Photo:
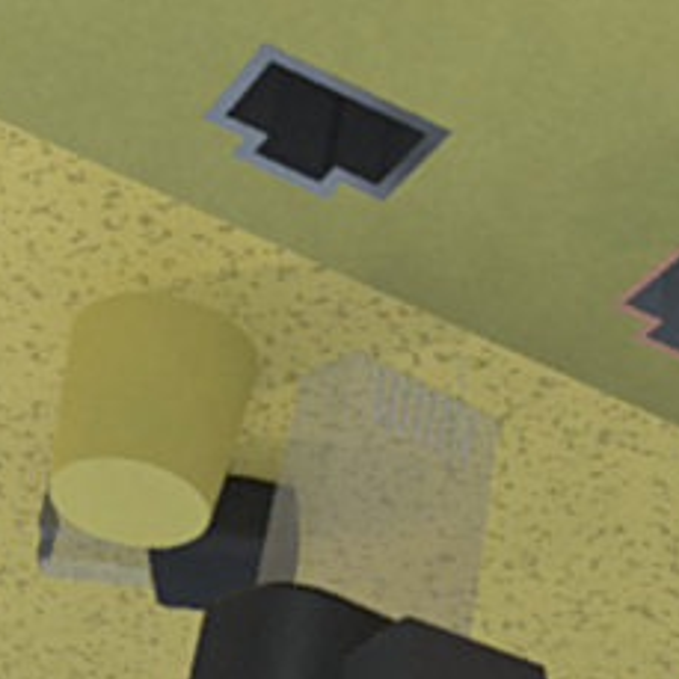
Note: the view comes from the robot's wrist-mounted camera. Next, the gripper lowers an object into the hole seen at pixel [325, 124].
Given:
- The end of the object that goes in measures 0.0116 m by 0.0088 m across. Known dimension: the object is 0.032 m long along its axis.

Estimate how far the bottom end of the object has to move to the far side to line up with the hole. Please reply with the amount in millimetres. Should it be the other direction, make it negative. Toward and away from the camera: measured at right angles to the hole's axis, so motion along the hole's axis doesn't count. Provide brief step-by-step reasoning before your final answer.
Tip at (400, 393), hole at (325, 124)
Gap along the axis ≈ 9.9 mm
Pushed straight in, it lands at (414, 265)
Its miss has a component of 125.7 px to the far side
Scale that way ≈ 9.2 px/mm
Offset = 125.7 / 9.2 = 13.7 mm
Answer: -13.7
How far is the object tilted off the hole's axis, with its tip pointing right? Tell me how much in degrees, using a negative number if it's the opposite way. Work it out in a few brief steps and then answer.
Tip at (400, 393)
10 mm back along its center line: (373, 551)
If it were straight, that would be at (384, 541)
The difference has a component of 9.2 px left
At about 16.21 px/mm, that's 9.2 / 16.21 = 0.6 mm
Its back end leans asin(0.6 / 10) = 3° that way, so its tip points right
Answer: 3
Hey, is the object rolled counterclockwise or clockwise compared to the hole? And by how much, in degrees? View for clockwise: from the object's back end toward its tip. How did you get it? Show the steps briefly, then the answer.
Across its tip, its midline runs from (329, 358) to (469, 426)
Matched to the hole, that would run from (323, 361) to (475, 424)
So it's rolled about 7° clockwise
Answer: clockwise, 7°
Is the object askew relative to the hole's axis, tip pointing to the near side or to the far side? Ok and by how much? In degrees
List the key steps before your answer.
If it were straight, the object would be seen about 58° from end-on
It's seen about 68° from end-on
Its back end leans 68 - 58 = 10° to the far side, so its tip points to the near side
Answer: near side, 10°
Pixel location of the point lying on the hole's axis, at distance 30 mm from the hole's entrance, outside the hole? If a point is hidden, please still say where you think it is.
(250, 575)
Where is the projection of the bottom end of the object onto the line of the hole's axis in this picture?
(304, 250)
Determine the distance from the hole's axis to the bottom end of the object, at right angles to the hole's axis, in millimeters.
15.5 mm
